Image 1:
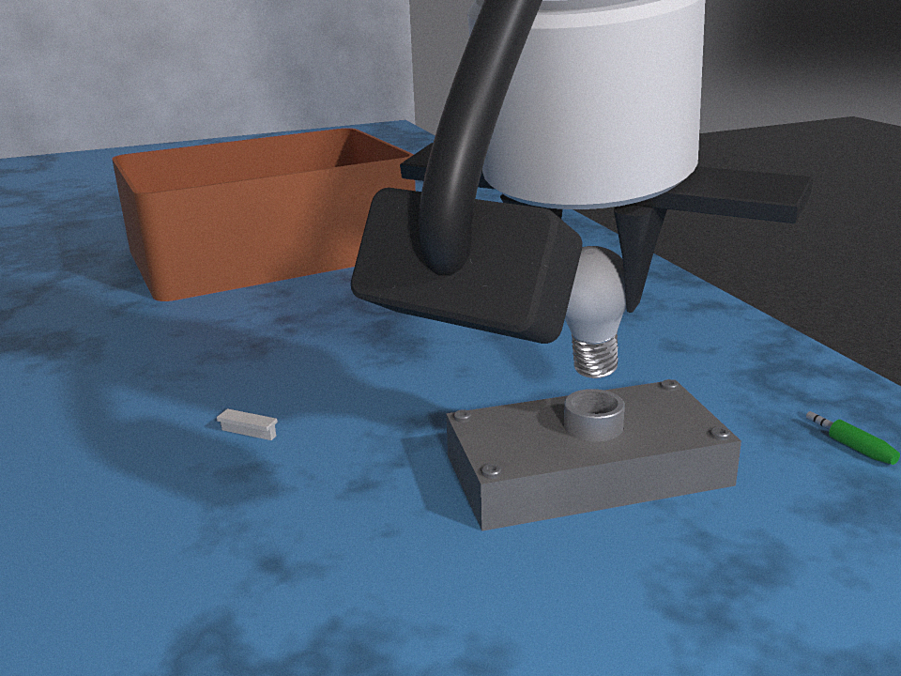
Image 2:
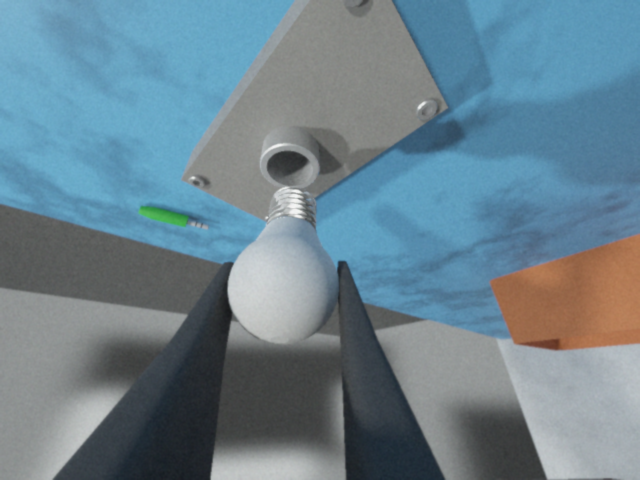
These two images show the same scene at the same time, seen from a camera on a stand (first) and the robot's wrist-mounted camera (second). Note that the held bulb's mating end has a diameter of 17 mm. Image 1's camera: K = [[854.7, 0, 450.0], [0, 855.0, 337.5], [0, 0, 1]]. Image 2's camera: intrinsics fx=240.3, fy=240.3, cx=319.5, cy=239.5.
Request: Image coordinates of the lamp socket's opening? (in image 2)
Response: (289, 169)

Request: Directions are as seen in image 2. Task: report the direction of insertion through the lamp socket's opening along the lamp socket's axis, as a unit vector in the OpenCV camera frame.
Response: [-0.01, -0.85, 0.52]

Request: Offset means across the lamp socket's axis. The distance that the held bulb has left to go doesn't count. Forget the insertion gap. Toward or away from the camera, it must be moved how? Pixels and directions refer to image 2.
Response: Toward the camera

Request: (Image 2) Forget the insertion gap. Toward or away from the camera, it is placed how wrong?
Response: Too far away from the camera

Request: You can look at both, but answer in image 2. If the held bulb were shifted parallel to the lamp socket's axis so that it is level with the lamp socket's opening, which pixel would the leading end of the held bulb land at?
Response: (295, 178)

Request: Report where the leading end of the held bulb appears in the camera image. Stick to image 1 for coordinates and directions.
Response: (595, 365)

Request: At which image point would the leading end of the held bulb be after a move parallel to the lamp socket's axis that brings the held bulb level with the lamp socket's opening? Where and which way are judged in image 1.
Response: (594, 396)

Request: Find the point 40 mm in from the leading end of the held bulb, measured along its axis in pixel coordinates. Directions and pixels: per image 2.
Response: (283, 301)

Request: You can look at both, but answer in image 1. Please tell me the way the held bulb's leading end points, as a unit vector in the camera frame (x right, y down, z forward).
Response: [0.14, 0.81, 0.57]

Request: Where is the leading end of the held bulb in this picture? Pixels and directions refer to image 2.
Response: (294, 204)

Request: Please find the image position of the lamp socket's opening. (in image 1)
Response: (594, 402)

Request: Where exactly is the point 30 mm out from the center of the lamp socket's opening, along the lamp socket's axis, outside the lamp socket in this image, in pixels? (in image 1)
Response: (597, 330)

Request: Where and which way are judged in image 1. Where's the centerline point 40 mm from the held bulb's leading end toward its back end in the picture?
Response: (591, 275)

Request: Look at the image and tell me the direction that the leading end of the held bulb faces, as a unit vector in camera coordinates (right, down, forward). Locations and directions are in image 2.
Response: [-0.01, -0.73, 0.69]

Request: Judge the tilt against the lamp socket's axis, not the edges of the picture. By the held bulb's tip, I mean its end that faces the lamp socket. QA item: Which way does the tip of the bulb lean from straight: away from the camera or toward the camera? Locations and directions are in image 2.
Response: The tip leans 12° away from the camera.

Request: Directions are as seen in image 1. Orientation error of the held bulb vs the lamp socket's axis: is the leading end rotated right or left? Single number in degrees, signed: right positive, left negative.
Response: 4
